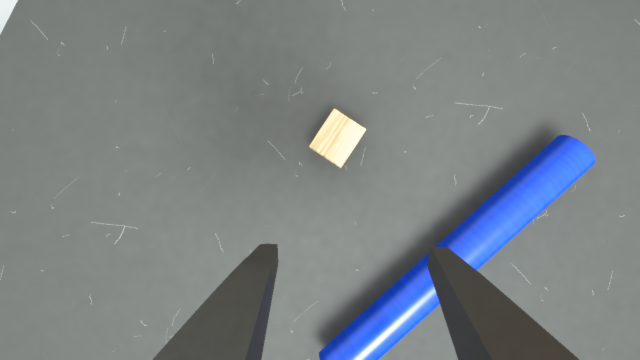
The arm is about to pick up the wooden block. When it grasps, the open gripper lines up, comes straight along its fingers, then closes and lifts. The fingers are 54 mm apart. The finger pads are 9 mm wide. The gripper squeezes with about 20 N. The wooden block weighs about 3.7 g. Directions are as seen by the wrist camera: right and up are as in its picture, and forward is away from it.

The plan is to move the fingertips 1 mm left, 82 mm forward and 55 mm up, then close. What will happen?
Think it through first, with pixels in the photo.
Open fingertips: [292, 130] and [385, 131]
Their height above the table: 6 mm
Way in: clear.
The fingers overlap it by 7 mm from their tips.
Width at the pads: 30 mm
Once gripped, the pads press on it about 10° from head-on.
Weight: about 3.7 g
Center of mass: [337, 138]
The pads can hold that.
Answer: It's held firmly, and lifts cleanly.
